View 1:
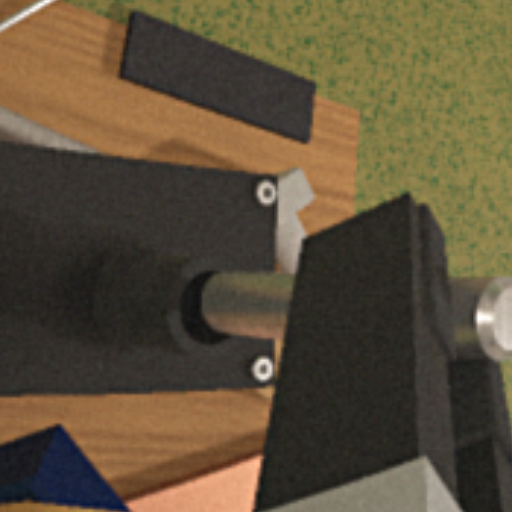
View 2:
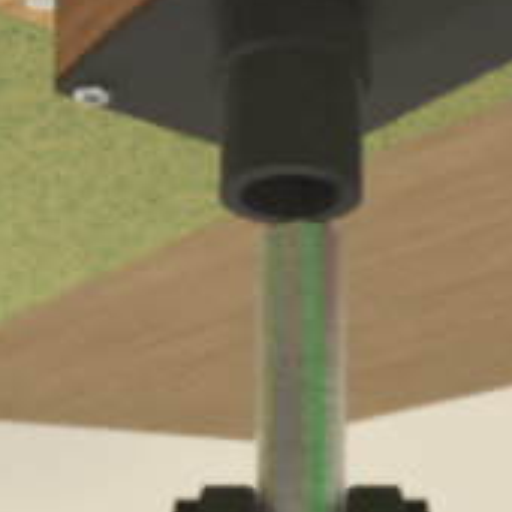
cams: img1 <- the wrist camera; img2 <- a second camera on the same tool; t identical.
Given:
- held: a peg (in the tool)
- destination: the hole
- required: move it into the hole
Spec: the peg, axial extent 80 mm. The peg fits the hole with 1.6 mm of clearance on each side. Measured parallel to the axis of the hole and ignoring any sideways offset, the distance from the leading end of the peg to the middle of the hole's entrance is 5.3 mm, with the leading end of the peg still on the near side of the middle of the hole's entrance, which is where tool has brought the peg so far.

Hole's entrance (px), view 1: (211, 308)
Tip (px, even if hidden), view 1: (222, 301)
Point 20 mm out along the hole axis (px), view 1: (264, 313)
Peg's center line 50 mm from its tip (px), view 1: (381, 313)
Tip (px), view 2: (301, 228)
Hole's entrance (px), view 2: (291, 197)
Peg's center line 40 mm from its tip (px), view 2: (301, 473)
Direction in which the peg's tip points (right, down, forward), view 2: [0.00, -0.99, 0.16]
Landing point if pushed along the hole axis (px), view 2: (301, 198)
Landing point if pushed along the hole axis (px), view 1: (209, 300)
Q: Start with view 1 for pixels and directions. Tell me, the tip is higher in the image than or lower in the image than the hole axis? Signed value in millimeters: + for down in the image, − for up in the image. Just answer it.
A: -2
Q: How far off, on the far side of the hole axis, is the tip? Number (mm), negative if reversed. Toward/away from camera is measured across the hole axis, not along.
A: -1
